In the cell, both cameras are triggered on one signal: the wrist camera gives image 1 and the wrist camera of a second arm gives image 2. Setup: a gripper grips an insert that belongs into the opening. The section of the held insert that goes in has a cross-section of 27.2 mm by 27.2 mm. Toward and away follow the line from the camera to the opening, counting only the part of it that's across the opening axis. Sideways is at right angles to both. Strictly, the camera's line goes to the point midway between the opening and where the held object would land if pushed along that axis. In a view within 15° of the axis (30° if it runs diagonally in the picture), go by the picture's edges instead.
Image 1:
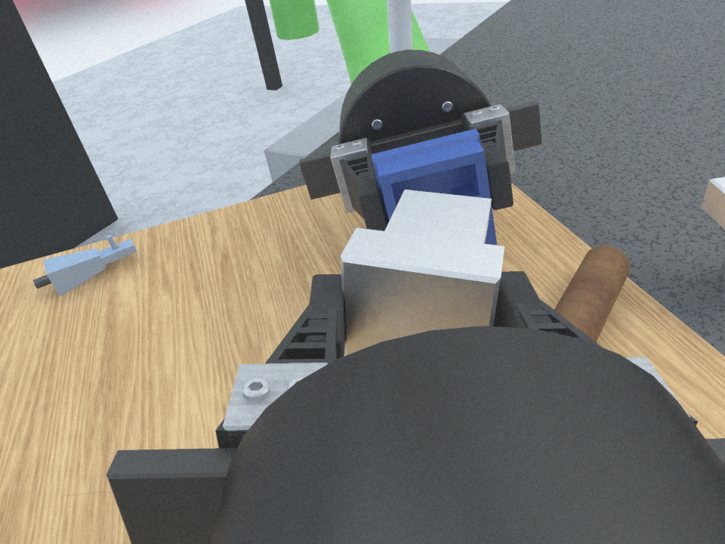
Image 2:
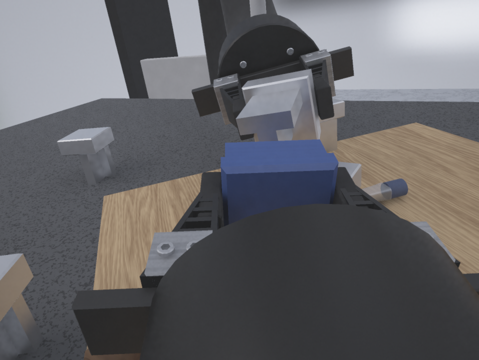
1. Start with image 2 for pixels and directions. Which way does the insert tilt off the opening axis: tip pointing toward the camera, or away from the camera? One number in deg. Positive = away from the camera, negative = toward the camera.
-4
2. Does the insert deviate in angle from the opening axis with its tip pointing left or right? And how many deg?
17 degrees left
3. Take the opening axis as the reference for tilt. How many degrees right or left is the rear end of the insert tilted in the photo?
17° right.
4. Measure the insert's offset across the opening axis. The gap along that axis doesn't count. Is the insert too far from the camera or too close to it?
Too close to the camera, by 5.5 mm.
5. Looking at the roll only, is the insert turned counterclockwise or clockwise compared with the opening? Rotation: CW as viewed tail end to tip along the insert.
clockwise
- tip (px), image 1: x=444, y=231
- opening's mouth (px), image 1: x=439, y=211
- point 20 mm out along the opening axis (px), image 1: x=448, y=235
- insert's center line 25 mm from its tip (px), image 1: x=431, y=274
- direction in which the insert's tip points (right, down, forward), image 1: [0.27, -0.55, 0.79]
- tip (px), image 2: x=268, y=140
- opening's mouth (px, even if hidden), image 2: x=271, y=181
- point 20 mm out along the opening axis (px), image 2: x=266, y=159
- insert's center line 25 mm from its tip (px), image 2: x=277, y=121
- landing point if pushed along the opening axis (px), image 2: x=275, y=169
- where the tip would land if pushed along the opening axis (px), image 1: x=433, y=198
